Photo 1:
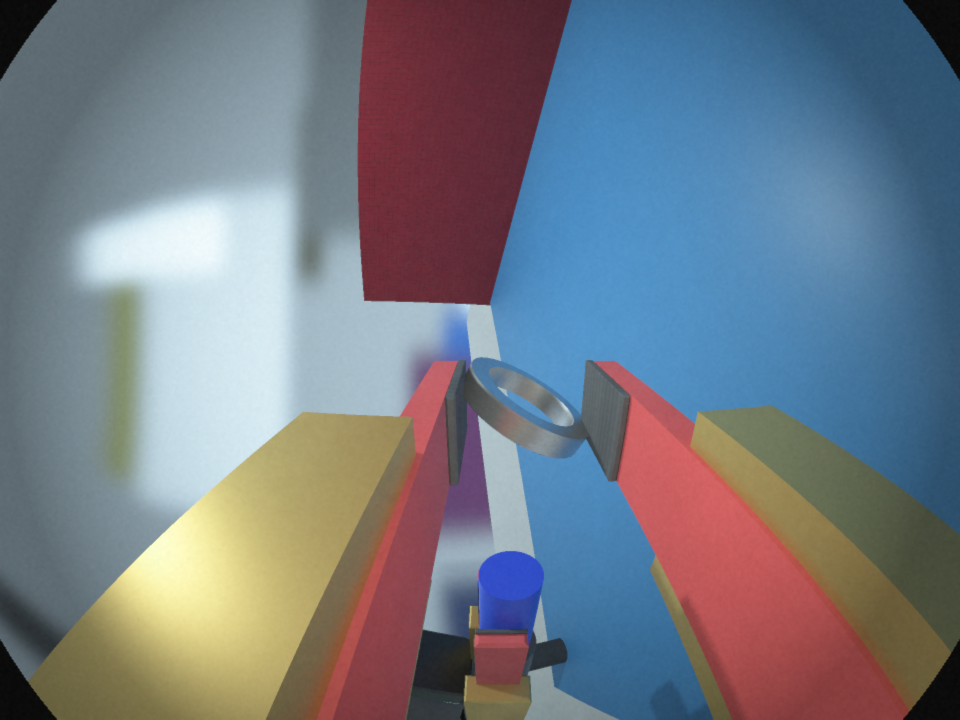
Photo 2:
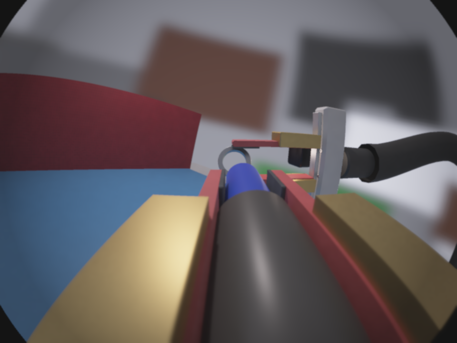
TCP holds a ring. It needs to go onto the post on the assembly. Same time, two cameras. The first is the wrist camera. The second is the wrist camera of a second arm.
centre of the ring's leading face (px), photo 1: x=520, y=413
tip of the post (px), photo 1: x=511, y=574
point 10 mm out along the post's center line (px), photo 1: x=512, y=558
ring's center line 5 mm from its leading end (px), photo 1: x=529, y=400
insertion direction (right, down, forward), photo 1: [0.01, 0.95, 0.30]
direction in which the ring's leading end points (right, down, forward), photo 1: [-0.48, 0.83, 0.28]
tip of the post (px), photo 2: x=242, y=179
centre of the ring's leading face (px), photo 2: x=234, y=161
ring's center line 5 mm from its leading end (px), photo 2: x=234, y=162
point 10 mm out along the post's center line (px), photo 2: x=241, y=175
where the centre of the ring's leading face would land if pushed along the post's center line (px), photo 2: x=237, y=179
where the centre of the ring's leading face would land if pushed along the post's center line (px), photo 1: x=511, y=566
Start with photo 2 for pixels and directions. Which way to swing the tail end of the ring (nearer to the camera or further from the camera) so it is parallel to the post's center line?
nearer
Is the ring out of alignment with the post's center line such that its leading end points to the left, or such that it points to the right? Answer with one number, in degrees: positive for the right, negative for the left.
+6.0
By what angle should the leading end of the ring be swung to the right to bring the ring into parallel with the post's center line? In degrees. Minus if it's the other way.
-6.0
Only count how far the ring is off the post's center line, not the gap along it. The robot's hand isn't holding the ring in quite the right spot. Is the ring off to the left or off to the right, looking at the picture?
It's off to the left.
